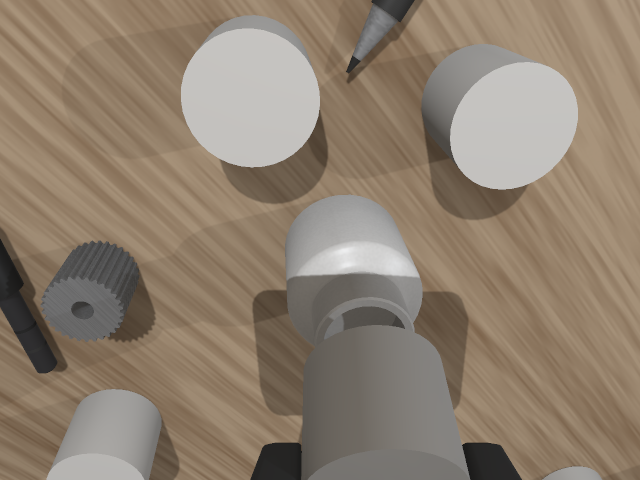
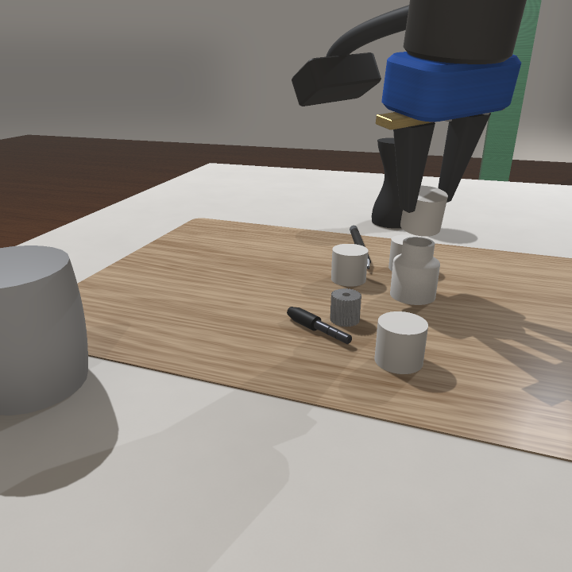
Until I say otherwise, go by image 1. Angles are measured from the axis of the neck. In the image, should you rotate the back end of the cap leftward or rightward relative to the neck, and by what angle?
Rightward, 6°
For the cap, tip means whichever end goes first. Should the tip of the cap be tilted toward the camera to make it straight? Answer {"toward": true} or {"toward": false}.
{"toward": false}
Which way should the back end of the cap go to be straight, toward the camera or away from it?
Toward the camera, by 8°.
